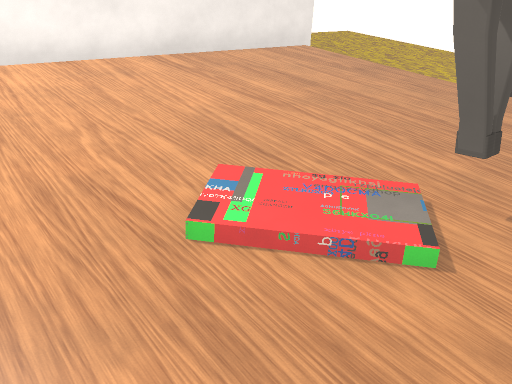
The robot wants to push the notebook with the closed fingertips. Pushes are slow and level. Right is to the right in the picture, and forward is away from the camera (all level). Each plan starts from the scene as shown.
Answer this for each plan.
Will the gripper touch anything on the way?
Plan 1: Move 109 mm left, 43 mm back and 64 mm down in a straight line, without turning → Yes
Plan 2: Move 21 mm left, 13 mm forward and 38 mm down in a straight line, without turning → Yes
